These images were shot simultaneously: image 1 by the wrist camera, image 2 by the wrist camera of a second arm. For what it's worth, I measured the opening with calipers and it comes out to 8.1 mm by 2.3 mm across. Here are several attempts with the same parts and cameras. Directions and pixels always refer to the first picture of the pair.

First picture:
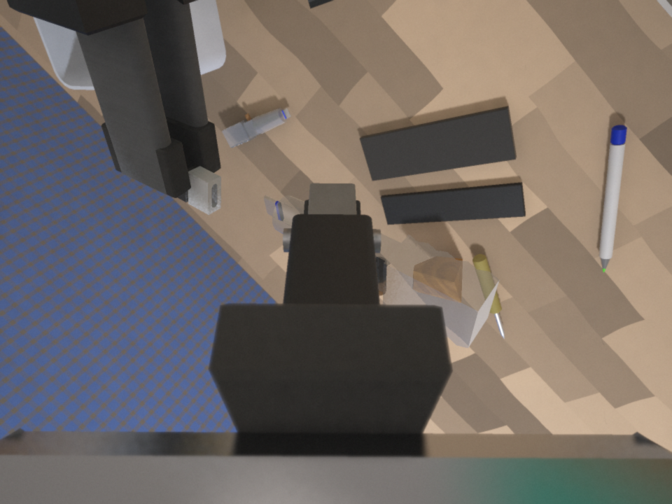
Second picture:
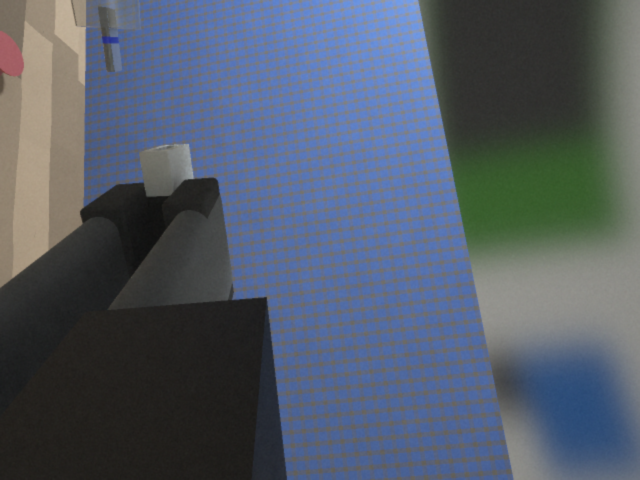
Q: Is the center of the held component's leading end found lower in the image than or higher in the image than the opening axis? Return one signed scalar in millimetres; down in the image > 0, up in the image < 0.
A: -4.8
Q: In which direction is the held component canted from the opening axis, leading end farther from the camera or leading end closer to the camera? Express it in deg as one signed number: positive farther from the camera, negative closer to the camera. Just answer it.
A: 8
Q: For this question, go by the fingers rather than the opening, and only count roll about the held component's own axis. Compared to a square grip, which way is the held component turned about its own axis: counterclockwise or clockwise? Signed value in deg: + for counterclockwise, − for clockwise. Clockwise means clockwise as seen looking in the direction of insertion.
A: 0
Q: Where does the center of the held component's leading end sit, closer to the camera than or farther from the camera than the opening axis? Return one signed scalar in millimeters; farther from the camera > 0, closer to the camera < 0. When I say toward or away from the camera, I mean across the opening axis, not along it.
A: 4.9

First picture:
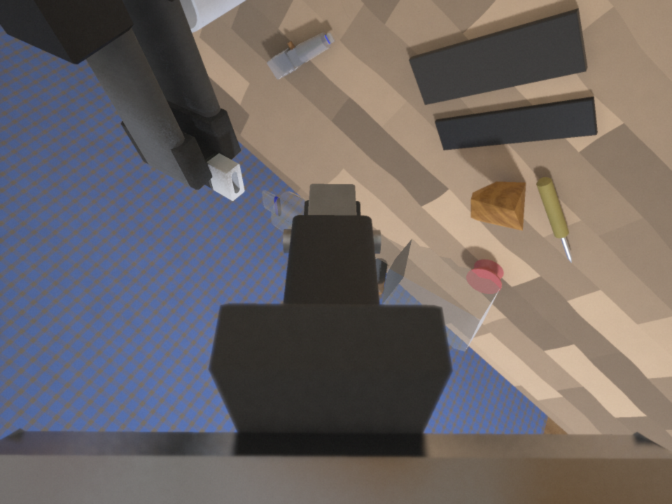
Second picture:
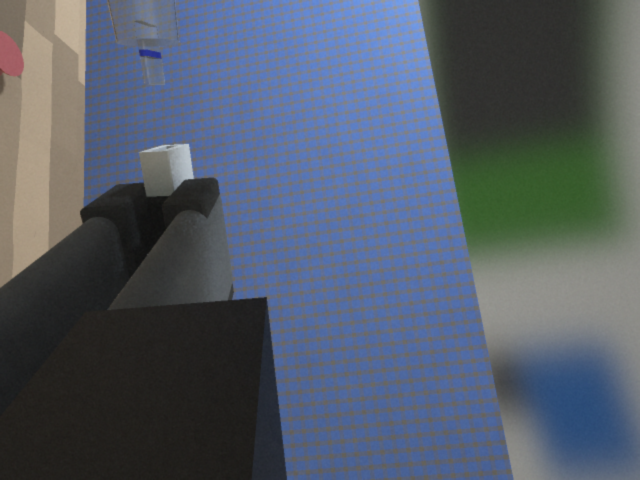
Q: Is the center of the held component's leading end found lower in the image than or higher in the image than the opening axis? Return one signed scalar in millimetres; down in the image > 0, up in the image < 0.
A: 0.0
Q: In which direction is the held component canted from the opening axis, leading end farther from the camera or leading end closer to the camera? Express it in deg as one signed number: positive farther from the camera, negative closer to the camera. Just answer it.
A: 0
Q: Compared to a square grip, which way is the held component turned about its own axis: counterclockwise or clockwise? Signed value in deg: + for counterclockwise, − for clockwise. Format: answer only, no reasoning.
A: 0
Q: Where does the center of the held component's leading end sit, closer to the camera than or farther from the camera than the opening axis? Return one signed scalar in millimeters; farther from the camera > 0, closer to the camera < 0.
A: 0.0

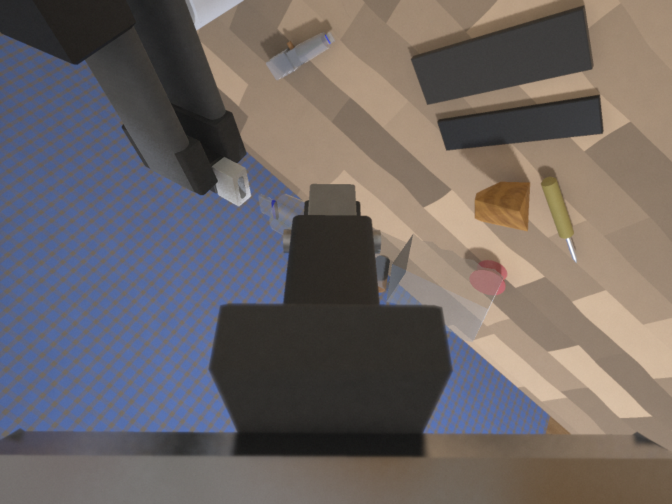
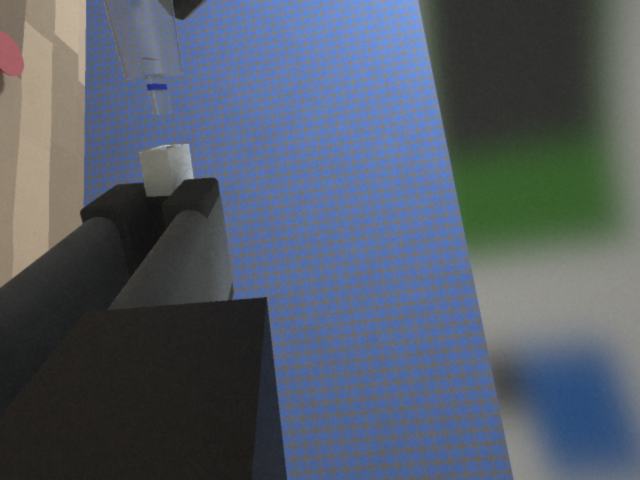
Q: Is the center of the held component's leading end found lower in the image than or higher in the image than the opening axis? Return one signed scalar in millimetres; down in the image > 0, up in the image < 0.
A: 1.3
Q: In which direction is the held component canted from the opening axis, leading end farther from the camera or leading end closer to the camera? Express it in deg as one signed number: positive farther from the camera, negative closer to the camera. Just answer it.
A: -1
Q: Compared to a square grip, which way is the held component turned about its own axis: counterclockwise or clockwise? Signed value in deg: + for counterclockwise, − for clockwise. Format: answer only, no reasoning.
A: 0
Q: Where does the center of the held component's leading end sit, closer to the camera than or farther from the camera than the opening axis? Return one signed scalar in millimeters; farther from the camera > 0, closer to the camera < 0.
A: 3.3

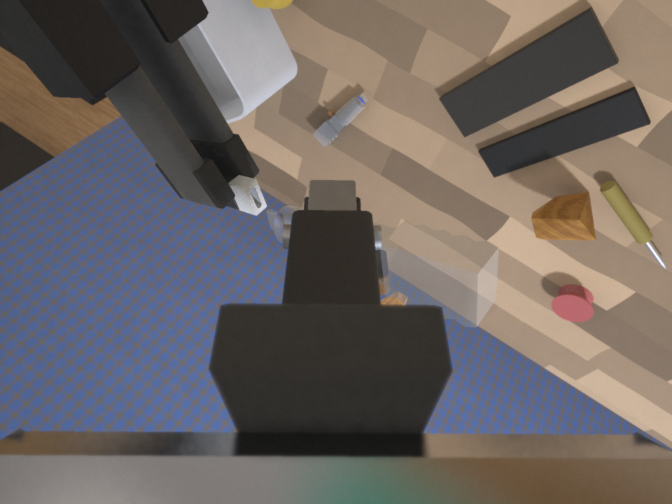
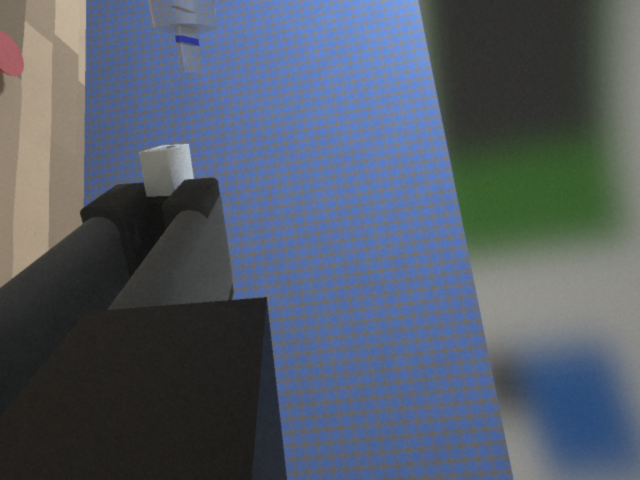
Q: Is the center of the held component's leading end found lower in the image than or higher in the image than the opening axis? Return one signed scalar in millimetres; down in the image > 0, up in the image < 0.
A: 5.3
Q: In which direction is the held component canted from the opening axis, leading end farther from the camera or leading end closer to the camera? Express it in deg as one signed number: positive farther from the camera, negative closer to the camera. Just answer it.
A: 0
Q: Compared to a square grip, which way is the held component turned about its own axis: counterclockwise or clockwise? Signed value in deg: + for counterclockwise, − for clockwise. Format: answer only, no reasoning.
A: -7
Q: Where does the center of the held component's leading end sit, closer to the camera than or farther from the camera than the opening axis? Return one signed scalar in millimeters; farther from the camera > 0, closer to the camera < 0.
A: -4.5
